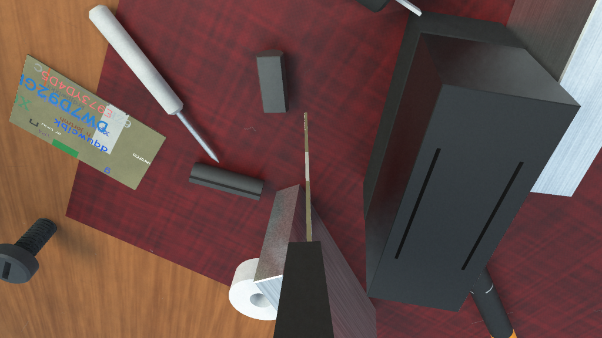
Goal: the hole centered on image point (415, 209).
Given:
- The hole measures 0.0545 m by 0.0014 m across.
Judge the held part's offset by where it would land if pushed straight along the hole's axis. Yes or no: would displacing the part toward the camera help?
No

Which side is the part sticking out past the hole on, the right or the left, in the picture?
left

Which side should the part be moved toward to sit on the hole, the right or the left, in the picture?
right

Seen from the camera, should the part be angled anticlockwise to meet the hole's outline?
No

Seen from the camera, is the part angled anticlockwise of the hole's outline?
Yes

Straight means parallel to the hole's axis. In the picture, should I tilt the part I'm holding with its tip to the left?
No

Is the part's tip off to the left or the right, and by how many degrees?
The left, 7°

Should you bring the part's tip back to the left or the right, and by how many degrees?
The right, 7°
